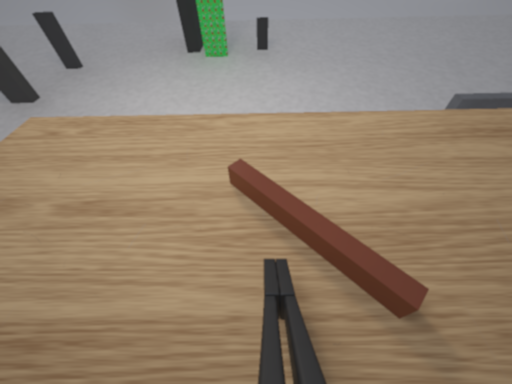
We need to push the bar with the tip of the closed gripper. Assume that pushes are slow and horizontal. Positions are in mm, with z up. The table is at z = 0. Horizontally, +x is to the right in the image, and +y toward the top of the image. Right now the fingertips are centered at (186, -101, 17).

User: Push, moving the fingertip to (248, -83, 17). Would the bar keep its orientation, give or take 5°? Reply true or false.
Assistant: false
